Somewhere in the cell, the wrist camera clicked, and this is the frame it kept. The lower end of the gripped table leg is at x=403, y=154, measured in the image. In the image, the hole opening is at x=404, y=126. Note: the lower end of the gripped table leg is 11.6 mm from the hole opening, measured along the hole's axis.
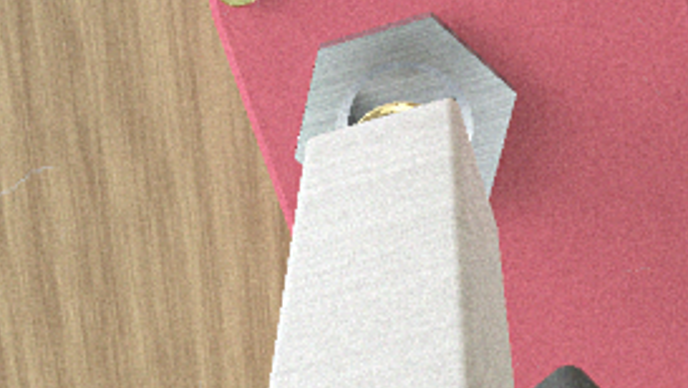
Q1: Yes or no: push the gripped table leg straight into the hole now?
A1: Yes. It's lined up and straight, so guide it straight in.
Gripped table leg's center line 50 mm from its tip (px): x=400, y=318
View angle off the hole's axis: 19°
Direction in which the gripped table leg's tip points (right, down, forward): [-0.01, -0.33, 0.94]
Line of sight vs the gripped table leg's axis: 20°
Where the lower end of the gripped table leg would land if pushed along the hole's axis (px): x=403, y=126
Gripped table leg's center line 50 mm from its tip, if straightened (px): x=400, y=318
